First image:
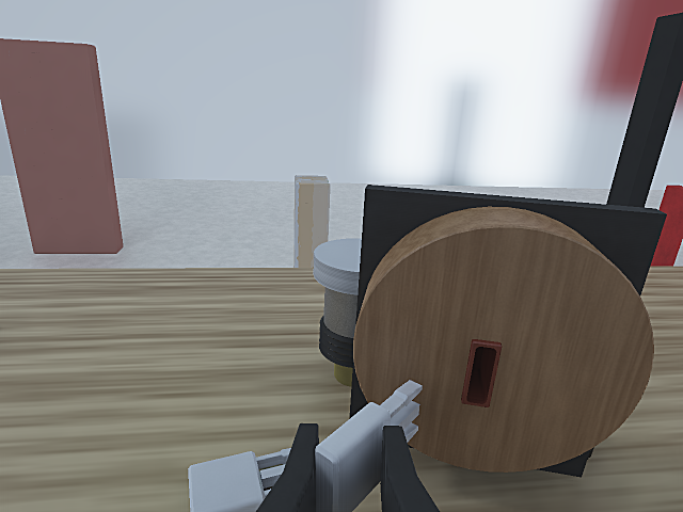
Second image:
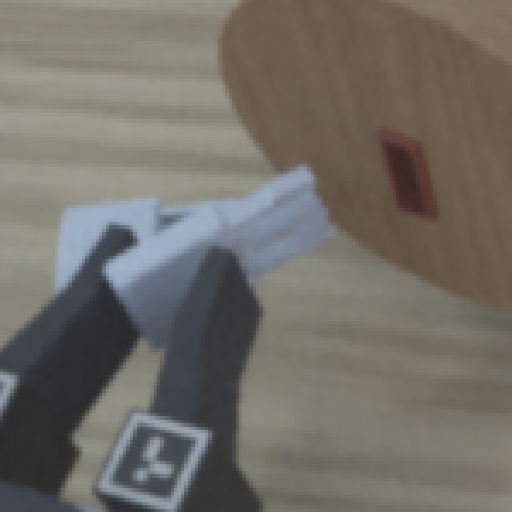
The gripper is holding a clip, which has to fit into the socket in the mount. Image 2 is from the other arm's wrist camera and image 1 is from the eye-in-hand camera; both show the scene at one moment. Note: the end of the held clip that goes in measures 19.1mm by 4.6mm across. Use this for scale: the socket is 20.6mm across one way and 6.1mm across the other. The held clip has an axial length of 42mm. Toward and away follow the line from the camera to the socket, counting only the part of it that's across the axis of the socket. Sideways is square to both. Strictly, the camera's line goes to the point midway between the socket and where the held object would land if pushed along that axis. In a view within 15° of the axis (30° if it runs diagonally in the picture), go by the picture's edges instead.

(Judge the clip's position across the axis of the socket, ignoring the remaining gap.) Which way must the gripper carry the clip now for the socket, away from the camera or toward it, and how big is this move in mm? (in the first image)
Toward the camera, 8.1 mm.

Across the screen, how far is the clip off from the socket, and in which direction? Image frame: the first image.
21.2 mm to the left

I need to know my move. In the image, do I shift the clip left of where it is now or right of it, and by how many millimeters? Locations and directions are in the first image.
Right of it, 21.2 mm

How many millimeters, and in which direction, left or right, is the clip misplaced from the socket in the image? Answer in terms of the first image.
21.2 mm, left

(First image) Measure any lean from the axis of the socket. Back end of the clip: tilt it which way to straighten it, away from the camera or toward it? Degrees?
Away from the camera, 6°

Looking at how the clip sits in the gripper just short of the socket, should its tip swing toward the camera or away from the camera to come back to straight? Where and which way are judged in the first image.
Its tip should swing 6° toward the camera.

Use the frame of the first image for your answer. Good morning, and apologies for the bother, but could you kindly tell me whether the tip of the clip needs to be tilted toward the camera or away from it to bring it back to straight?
Toward

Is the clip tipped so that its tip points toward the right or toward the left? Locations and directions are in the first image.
Its tip points toward the right.

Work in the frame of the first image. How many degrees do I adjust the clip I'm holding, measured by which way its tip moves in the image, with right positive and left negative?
-29°

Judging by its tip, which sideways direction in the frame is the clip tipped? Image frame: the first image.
Right

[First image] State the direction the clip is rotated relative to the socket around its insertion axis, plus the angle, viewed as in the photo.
counterclockwise, 2°
